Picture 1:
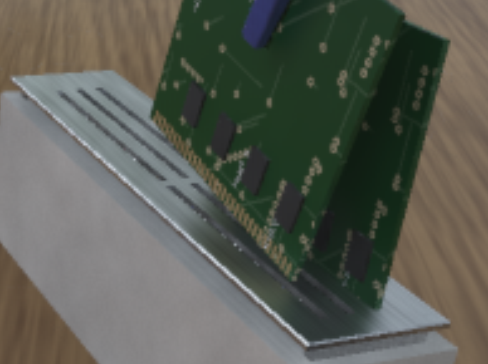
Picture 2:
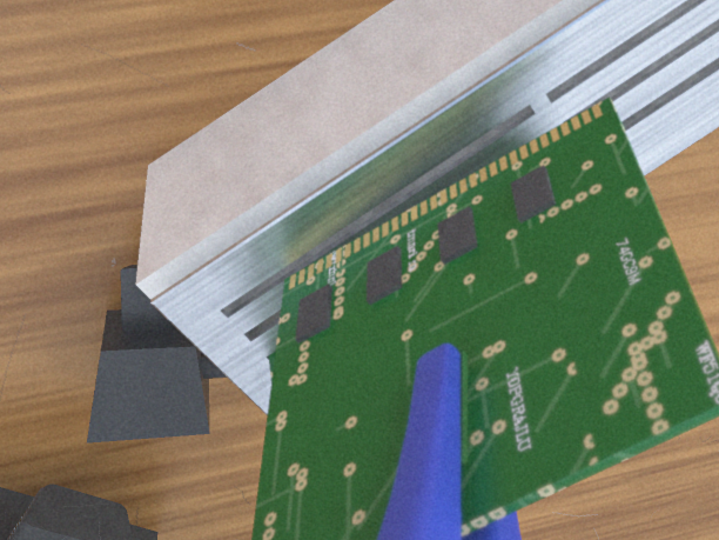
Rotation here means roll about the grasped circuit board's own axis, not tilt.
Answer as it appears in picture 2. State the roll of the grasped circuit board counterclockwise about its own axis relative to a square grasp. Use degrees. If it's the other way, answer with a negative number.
-8

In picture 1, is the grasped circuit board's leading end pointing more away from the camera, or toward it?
Away
